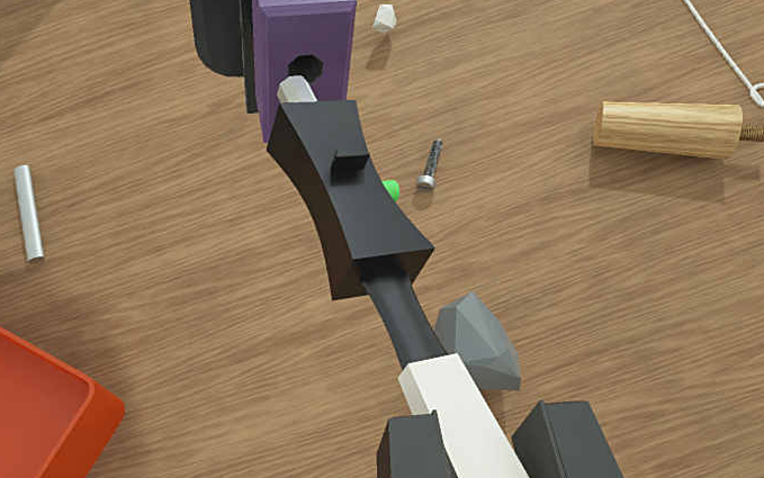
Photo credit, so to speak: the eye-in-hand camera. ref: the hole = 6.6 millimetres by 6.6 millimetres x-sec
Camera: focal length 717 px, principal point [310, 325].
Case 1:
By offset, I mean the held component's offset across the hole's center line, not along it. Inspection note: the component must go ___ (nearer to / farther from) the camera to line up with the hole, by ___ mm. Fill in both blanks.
Farther from, 3.8 mm
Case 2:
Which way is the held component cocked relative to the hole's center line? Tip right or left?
left
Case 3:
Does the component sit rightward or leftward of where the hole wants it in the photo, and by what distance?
Leftward, 3.2 mm
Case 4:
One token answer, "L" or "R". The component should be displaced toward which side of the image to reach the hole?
R
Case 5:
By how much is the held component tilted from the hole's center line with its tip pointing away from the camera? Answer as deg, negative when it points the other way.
-2
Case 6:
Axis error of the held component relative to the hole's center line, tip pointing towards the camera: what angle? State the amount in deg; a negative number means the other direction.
2
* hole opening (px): [305, 69]
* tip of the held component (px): [292, 88]
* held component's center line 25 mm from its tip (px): [340, 187]
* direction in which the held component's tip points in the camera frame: [-0.34, -0.83, 0.45]
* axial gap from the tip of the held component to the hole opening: 0.82 cm
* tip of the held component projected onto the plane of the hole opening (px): [286, 58]
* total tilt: 11 degrees
